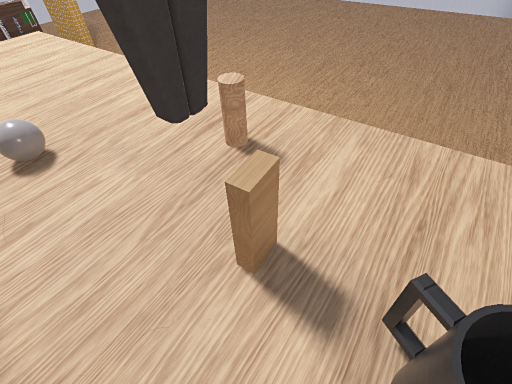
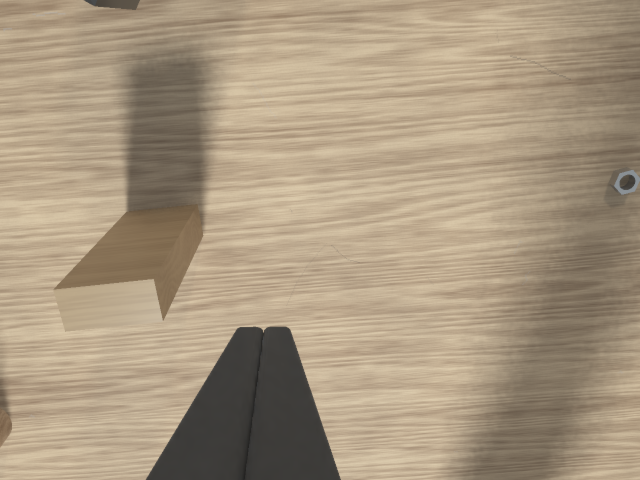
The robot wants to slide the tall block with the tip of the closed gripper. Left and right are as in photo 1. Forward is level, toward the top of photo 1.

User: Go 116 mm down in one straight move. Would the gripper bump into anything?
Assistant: No
